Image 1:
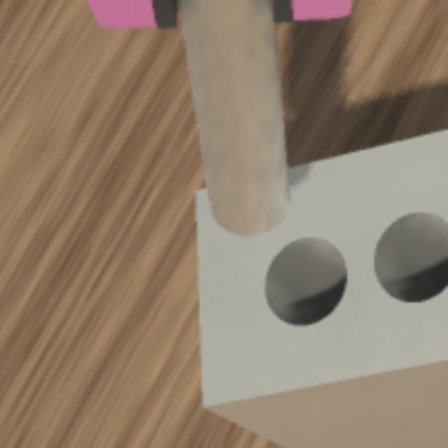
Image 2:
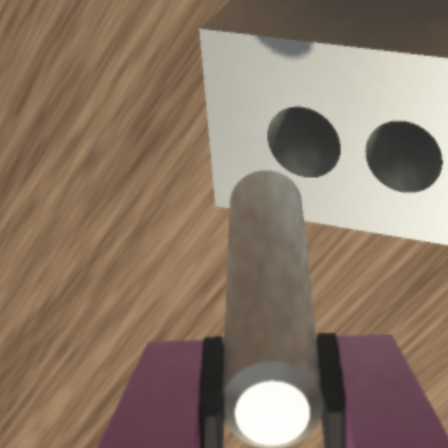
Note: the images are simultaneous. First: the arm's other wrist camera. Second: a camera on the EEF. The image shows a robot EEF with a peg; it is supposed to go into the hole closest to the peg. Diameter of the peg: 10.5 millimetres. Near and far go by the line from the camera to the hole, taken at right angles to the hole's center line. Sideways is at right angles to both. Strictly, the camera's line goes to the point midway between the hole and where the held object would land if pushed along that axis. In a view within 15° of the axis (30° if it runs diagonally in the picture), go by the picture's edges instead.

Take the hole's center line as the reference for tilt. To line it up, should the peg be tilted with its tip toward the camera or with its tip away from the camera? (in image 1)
Tilt it 11° with its tip toward the camera.
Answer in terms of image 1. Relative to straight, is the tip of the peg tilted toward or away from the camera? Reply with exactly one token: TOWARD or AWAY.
AWAY
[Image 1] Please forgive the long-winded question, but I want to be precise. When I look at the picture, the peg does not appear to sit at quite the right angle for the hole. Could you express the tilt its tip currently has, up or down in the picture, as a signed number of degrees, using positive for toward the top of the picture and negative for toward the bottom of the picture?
-22°
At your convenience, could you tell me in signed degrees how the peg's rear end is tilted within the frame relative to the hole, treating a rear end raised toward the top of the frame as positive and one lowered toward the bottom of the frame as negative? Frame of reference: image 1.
+22°
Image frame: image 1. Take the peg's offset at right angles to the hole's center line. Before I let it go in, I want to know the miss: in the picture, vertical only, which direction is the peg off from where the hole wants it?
Up
